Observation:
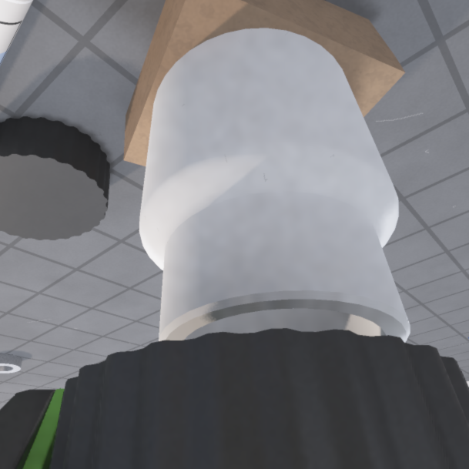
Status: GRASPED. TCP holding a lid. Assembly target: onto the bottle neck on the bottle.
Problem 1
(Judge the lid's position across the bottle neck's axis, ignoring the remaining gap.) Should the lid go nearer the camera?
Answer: No

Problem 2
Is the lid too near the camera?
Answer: Yes

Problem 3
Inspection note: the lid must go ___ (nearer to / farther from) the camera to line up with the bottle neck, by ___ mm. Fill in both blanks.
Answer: Farther from, 11 mm

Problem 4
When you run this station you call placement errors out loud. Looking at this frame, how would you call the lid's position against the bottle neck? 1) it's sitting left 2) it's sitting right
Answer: 1
